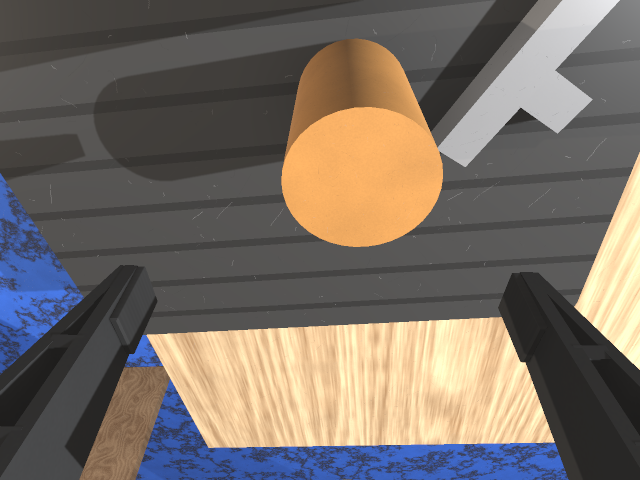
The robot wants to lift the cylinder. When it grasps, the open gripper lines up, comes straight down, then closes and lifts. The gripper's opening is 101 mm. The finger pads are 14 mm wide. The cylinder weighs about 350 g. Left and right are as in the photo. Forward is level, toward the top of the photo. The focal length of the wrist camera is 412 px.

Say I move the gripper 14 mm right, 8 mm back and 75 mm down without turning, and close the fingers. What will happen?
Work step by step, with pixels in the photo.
Open fingertips: [246, 176] and [476, 179]
Their height above the table: 99 mm
Way in: clear.
The fingers overlap it by 6 mm from their tips.
Width at the pads: 68 mm
Once gripped, the pads press on it head-on.
Weight: about 350 g
Center of mass: [356, 133], 1 mm horizontally from the middle of where it's gripped
The pads can hold that.
Answer: It's held firmly, and lifts cleanly.

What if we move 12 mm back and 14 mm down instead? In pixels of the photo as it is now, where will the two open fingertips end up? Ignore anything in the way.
[175, 279] and [480, 284]

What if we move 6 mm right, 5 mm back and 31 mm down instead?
[203, 230] and [489, 235]

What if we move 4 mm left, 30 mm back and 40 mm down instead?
[193, 266] and [441, 270]
